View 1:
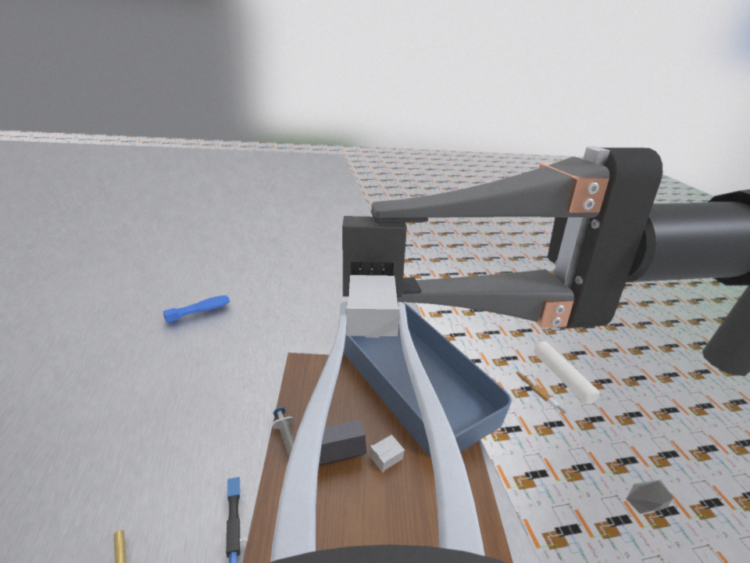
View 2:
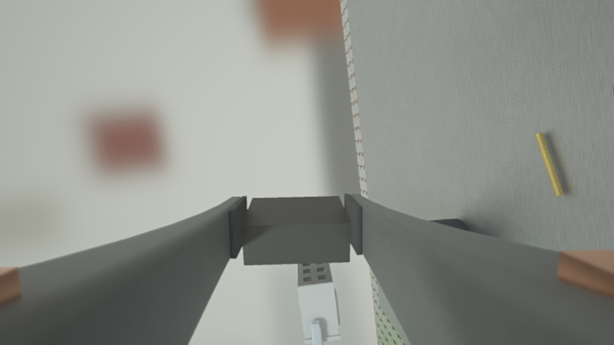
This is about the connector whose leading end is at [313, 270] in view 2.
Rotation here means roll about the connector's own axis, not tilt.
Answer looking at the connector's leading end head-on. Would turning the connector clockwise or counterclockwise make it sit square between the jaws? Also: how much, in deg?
0°
